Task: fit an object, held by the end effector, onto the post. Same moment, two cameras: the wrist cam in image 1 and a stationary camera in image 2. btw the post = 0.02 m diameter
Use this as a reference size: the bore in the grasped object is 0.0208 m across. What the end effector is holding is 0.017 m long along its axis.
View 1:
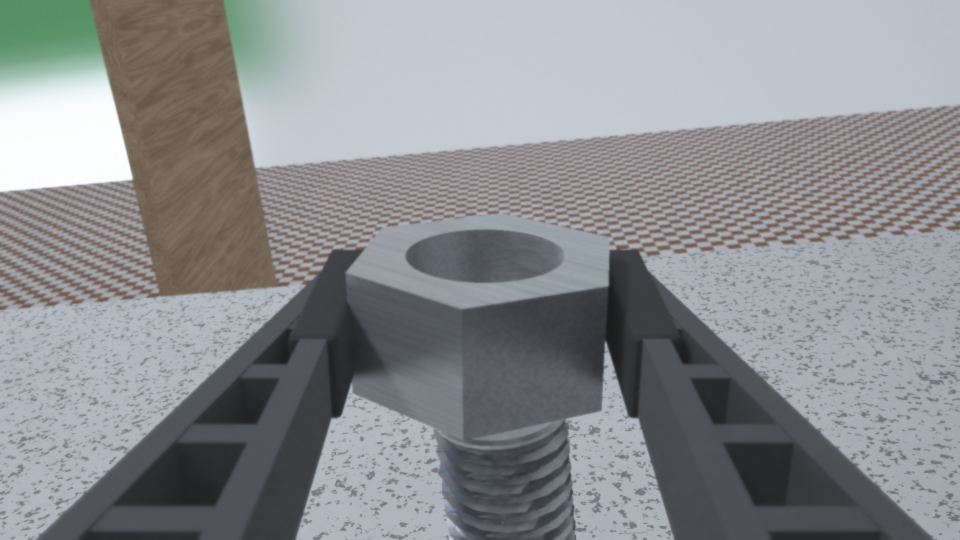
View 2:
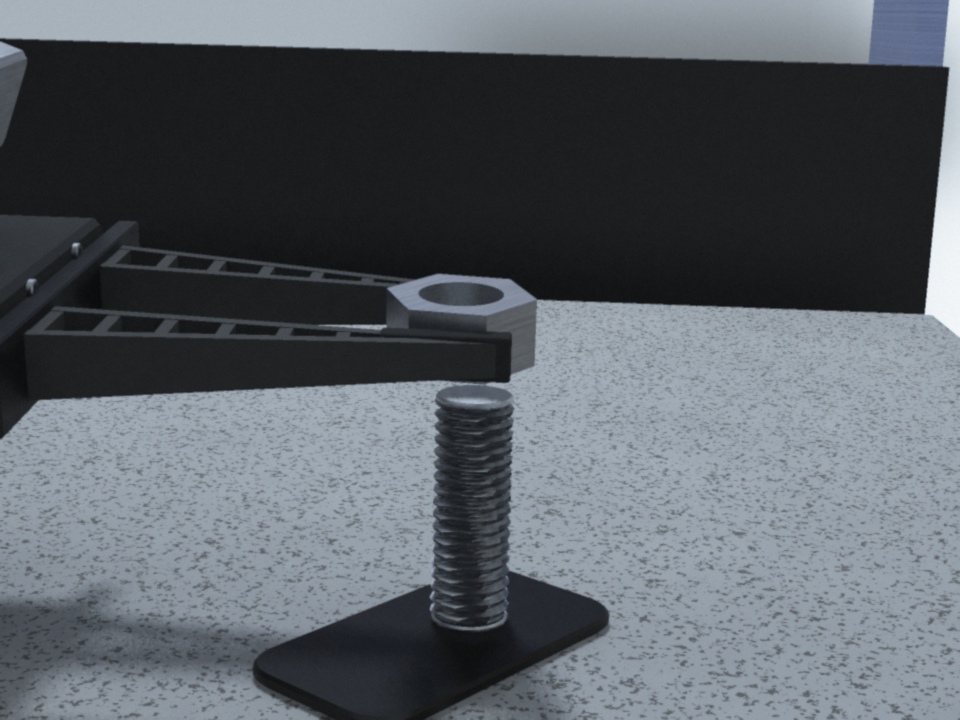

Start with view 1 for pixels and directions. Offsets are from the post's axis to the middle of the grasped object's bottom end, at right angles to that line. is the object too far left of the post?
yes
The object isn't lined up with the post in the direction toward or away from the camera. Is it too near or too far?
Too near
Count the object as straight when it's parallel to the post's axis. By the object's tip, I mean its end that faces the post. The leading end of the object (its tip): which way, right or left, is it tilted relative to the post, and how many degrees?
Left, 5.4°
